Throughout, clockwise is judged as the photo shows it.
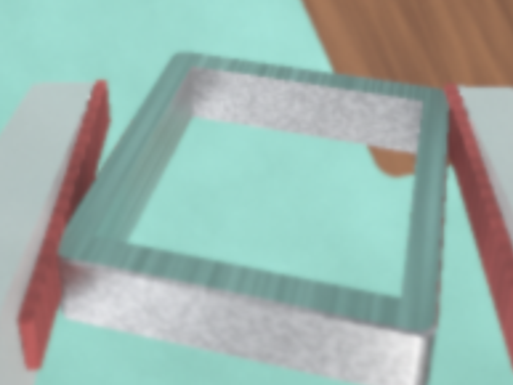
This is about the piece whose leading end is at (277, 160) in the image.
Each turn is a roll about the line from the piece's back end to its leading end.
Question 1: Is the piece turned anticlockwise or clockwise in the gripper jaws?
Clockwise

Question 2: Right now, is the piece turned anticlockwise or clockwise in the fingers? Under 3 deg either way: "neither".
Clockwise

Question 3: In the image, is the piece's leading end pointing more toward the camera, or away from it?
Toward
